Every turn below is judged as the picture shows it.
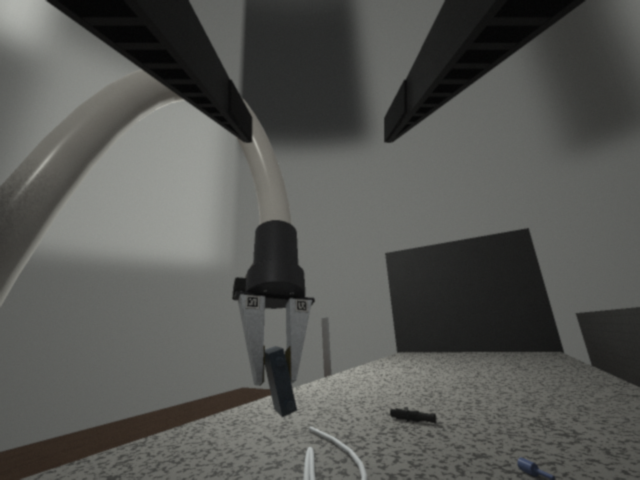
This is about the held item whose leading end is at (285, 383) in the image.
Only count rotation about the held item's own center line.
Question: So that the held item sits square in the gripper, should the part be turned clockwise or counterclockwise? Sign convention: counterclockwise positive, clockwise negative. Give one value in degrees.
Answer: -19

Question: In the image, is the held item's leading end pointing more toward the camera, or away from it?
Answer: toward
